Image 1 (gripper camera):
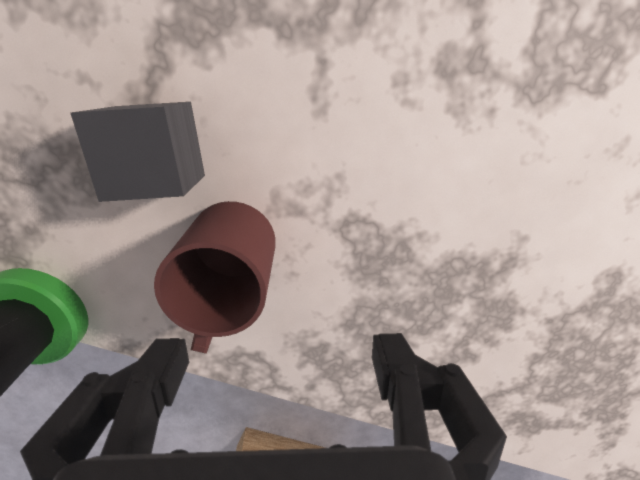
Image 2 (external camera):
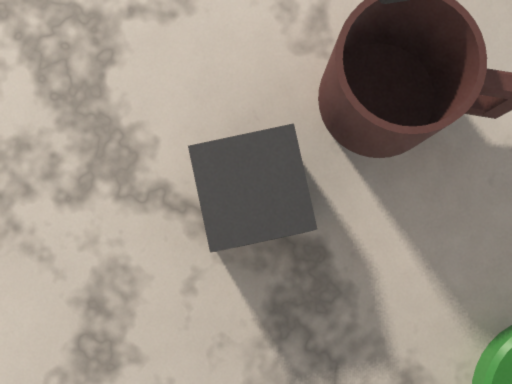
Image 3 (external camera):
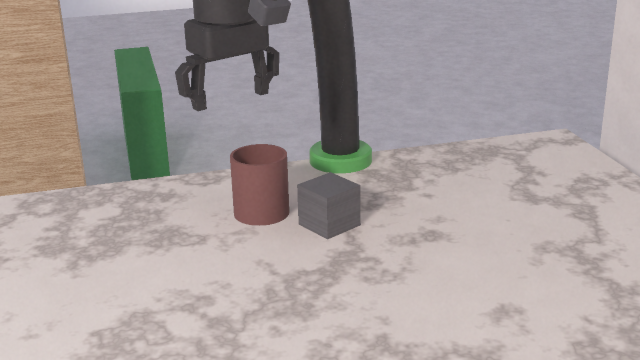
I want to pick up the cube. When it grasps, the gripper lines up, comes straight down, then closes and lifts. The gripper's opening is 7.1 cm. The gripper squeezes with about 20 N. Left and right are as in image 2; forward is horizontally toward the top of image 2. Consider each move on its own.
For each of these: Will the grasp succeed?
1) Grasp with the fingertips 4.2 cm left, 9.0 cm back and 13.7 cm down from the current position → No
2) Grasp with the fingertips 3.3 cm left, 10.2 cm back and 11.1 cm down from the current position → No
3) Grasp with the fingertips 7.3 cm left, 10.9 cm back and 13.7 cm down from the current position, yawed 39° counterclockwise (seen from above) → No
